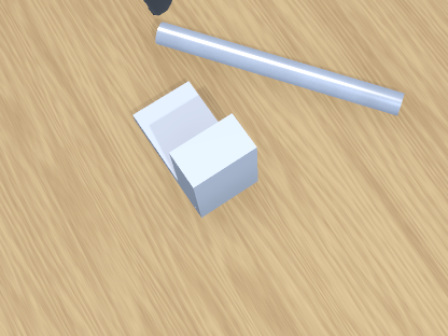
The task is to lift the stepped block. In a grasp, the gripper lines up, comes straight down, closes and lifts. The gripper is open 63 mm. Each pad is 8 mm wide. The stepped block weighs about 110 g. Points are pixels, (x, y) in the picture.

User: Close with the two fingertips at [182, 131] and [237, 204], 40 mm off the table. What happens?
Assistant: It's held firmly, and lifts cleanly.
